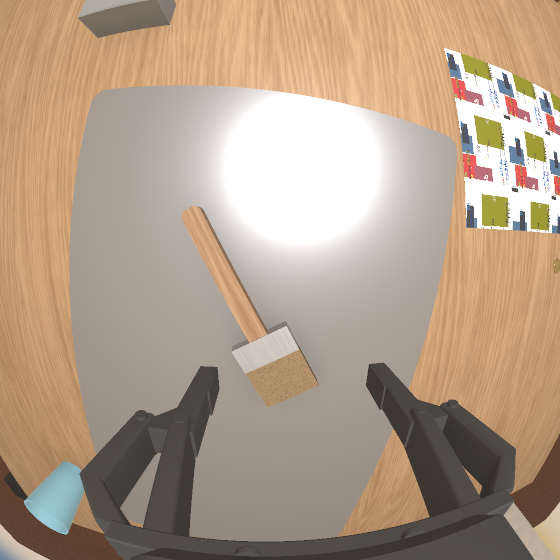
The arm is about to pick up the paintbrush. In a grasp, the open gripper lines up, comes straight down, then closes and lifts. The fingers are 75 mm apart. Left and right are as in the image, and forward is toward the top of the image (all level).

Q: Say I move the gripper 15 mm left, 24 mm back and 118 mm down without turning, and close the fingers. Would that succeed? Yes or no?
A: Yes

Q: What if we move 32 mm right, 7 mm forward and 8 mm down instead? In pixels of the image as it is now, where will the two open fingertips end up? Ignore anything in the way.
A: (281, 358) and (416, 351)

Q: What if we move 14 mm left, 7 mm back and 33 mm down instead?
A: (205, 360) and (327, 360)

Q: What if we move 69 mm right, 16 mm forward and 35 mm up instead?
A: (385, 382) and (517, 360)

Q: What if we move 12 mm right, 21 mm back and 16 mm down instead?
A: (247, 395) and (374, 389)
